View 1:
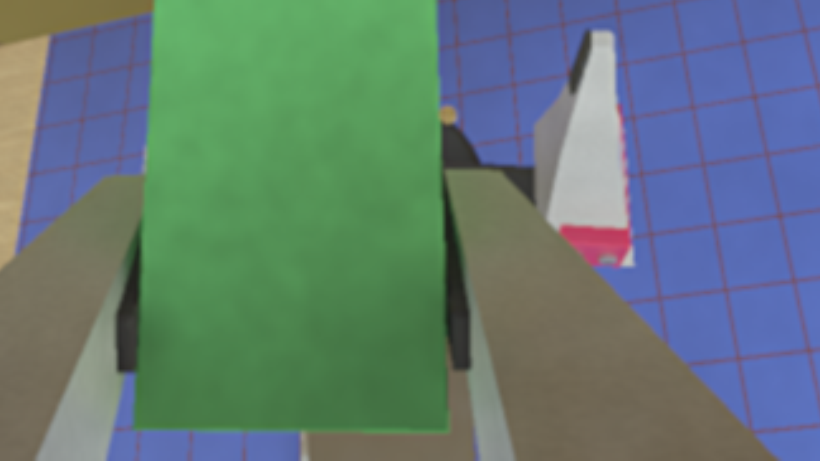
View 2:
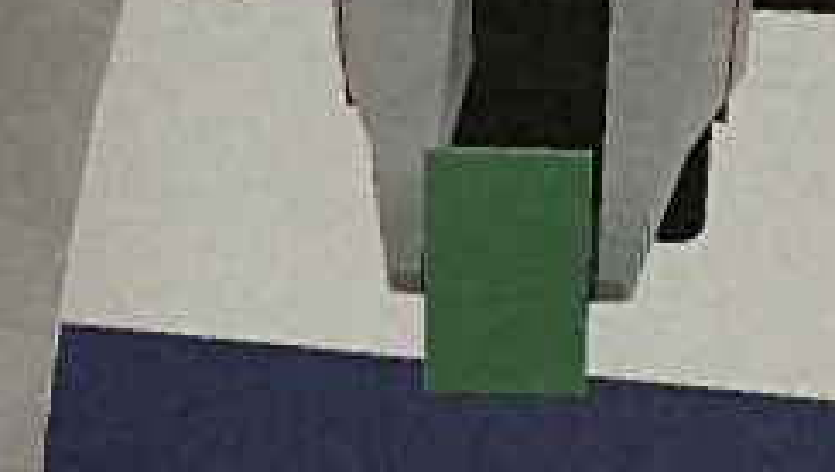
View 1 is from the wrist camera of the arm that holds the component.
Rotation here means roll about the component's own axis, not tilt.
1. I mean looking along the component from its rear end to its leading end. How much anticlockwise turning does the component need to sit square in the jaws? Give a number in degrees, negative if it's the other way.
1
